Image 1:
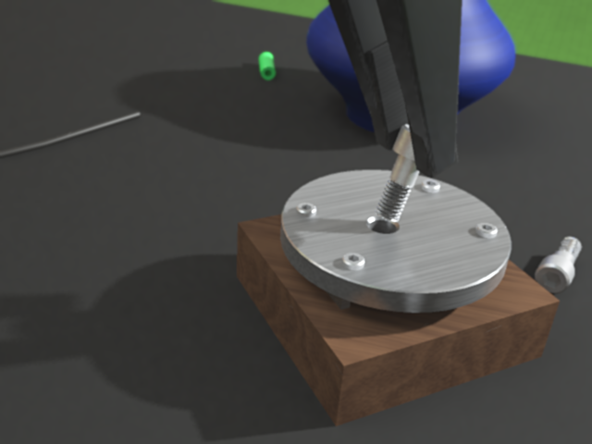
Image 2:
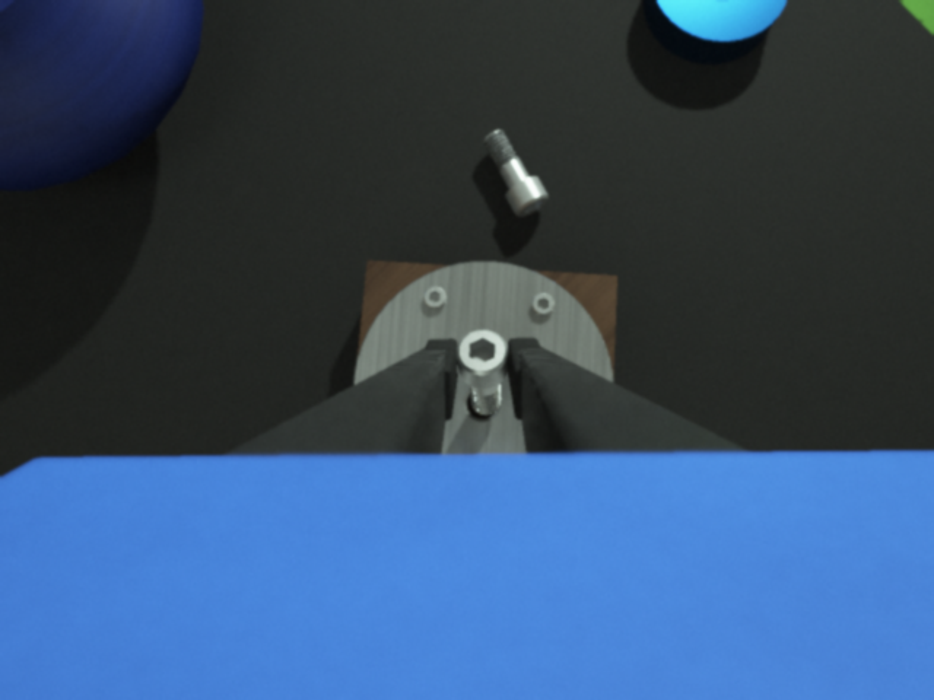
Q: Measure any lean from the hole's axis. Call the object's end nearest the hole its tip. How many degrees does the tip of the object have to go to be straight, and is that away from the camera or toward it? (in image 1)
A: 15°, away from the camera
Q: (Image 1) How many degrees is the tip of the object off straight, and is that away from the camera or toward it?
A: 15°, toward the camera
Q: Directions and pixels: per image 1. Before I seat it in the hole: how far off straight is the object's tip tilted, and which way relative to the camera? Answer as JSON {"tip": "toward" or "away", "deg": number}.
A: {"tip": "toward", "deg": 15}
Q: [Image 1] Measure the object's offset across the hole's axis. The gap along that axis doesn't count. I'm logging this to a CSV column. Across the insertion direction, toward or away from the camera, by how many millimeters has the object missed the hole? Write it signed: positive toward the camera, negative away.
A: 1.0
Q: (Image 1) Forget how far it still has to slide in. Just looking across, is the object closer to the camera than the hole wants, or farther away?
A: closer
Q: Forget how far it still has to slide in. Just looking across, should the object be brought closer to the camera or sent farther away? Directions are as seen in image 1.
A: farther away
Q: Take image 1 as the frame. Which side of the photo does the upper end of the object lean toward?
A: The right.
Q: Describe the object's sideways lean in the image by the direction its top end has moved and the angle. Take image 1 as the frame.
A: Right, 13°
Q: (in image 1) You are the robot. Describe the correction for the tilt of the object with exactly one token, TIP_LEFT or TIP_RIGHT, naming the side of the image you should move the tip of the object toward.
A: TIP_RIGHT
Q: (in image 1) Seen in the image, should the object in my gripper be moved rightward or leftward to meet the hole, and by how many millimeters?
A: Leftward, 0.7 mm
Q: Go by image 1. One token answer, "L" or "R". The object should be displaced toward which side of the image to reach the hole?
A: L
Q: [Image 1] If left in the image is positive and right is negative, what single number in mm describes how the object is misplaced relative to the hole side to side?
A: -0.7 mm
